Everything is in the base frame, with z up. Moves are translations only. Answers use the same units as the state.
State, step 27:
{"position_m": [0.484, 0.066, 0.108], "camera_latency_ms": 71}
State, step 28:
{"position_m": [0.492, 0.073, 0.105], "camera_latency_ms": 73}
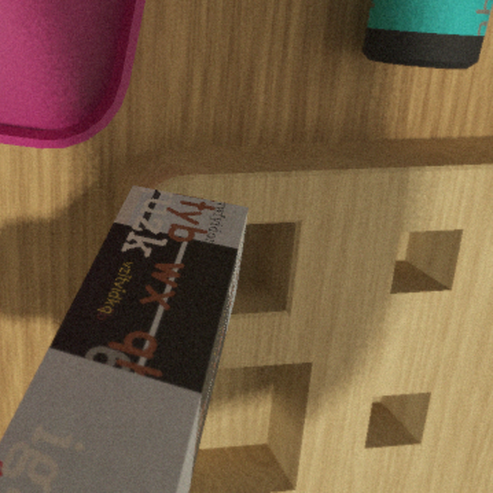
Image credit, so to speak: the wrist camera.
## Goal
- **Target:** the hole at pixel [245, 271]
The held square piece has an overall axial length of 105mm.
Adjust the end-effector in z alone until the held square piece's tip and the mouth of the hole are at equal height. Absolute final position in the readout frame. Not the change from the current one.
[0.492, 0.073, 0.092]
